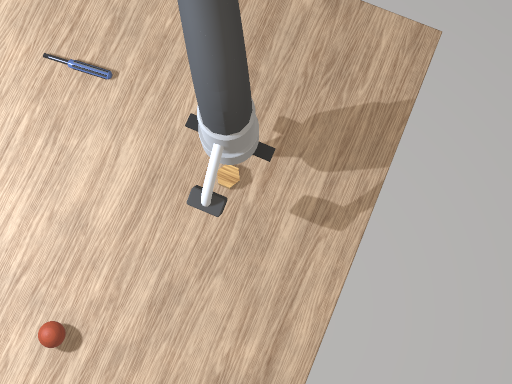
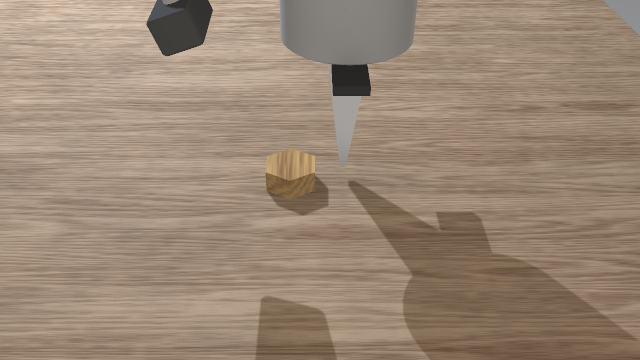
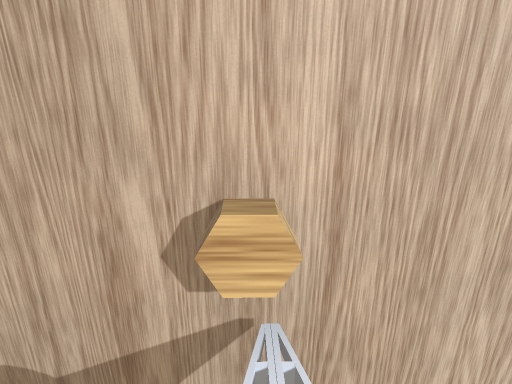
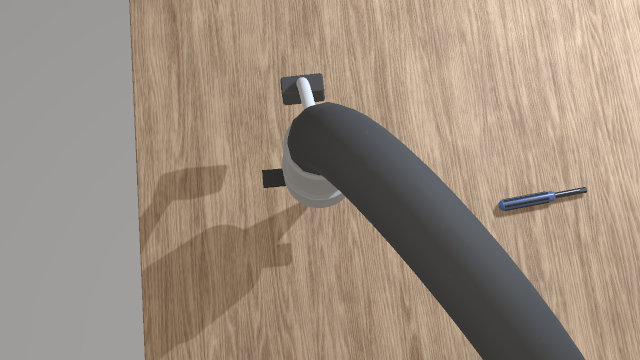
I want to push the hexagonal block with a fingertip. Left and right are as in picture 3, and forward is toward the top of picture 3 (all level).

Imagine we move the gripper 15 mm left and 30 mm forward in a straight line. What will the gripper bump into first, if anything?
The hexagonal block
